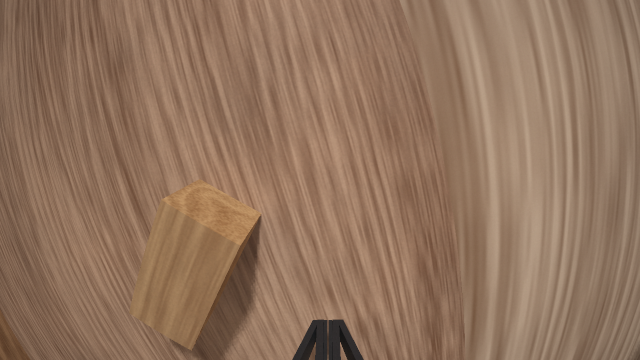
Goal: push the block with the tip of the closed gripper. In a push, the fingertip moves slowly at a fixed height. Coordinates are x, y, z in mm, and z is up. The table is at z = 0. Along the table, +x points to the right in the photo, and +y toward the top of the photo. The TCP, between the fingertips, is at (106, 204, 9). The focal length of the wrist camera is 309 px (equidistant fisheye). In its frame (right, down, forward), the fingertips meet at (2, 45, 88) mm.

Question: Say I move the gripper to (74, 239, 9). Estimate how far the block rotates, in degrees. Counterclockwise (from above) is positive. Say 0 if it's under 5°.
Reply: 44

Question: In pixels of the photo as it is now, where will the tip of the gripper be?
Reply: (212, 221)
